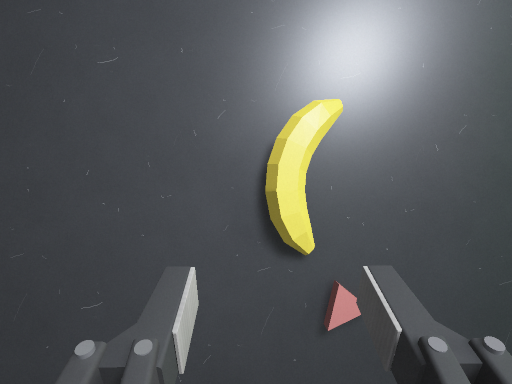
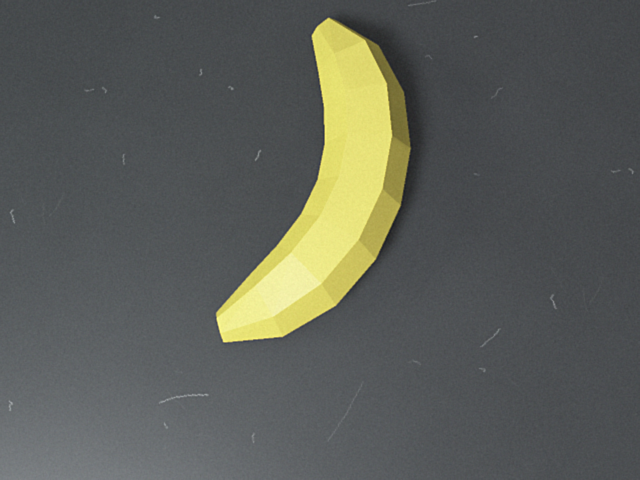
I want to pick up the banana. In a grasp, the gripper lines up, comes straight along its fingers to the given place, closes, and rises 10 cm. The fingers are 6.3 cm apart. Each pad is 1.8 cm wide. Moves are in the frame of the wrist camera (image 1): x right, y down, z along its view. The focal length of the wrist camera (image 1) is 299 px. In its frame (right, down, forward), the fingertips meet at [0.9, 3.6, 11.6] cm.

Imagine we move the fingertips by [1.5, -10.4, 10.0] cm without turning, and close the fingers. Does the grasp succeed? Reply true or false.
false

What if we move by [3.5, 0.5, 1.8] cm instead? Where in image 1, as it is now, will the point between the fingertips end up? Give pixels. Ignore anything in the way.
[353, 283]

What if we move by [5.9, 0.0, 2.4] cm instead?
[400, 269]

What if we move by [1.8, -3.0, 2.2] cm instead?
[314, 206]

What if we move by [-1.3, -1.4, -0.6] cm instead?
[244, 252]

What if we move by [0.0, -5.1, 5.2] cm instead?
[271, 165]

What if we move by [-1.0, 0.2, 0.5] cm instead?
[252, 285]

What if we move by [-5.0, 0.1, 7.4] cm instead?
[191, 249]

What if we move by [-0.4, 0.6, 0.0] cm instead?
[268, 300]
